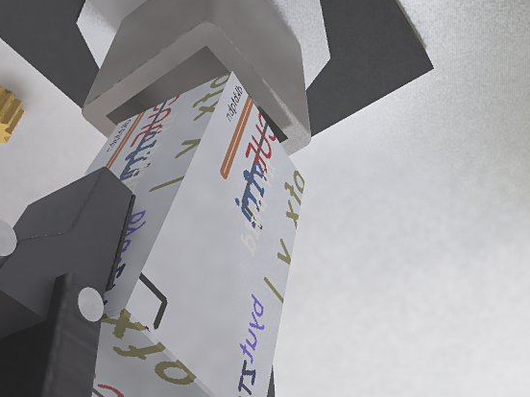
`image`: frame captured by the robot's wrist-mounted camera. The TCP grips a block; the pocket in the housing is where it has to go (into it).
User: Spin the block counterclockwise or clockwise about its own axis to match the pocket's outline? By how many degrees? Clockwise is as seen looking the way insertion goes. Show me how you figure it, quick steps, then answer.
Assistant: Across its tip, its midline runs from (173, 99) to (247, 197)
Matched to the pocket, that would run from (168, 101) to (251, 196)
So it's rolled about 5° clockwise
So: counterclockwise, 5°
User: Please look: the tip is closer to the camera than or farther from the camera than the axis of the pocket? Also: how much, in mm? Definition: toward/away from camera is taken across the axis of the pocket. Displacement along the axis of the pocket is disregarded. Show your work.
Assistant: Tip at (212, 151), pocket at (198, 127)
Gap along the axis ≈ 14.8 mm
Pushed straight in, it lands at (216, 118)
Its miss has a component of 10.7 px closer to the camera
Scale that way ≈ 2.79 px/mm
Offset = 10.7 / 2.79 = 3.8 mm
So: closer, 3.8 mm
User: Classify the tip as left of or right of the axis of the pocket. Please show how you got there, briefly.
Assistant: Tip at (212, 151), pocket at (198, 127)
Gap along the axis ≈ 14.8 mm
Pushed straight in, it lands at (216, 118)
Its miss has a component of 16.5 px right
Scale that way ≈ 3.48 px/mm
Offset = 16.5 / 3.48 = 4.7 mm
So: right
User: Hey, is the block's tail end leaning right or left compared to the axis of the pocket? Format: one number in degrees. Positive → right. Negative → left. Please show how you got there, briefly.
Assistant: Tip at (212, 151)
50 mm back along its center line: (149, 304)
If it were straight, that would be at (194, 312)
The difference has a component of 45.3 px left
At about 5.18 px/mm, that's 45.3 / 5.18 = 8.7 mm
Its tail end leans asin(8.7 / 50) = 10° that way, so its tip points right
So: -10
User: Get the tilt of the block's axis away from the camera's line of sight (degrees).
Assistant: 40°
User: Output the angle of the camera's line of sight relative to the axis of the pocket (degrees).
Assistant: 37°
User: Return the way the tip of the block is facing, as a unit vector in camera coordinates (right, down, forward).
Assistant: [0.17, -0.62, 0.77]
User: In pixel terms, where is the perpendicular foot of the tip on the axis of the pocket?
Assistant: (193, 159)
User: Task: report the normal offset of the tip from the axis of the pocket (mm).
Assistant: 6.1 mm
